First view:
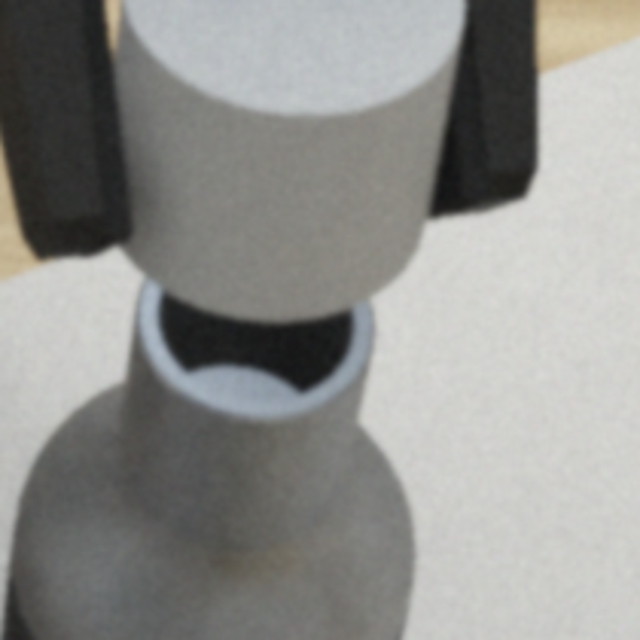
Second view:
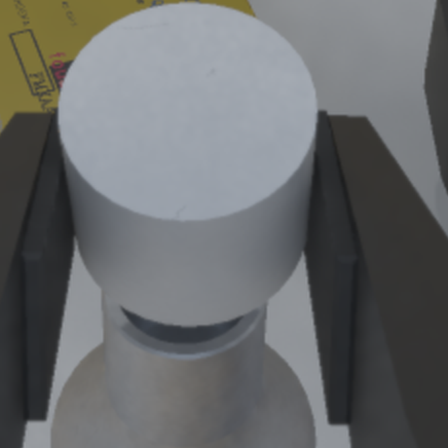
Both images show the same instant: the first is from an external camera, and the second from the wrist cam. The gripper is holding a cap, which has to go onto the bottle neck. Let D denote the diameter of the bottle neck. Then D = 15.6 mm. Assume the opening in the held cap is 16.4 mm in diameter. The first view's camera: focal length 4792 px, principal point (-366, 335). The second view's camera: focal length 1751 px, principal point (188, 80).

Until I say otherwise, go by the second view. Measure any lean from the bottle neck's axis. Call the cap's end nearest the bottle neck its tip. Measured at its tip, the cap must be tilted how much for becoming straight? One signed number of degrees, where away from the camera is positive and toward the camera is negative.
-7°
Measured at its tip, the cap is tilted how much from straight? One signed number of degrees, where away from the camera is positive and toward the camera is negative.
+7°
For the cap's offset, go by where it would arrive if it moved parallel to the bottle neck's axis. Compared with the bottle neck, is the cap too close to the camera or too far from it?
Too close
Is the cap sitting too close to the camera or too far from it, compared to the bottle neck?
Too close
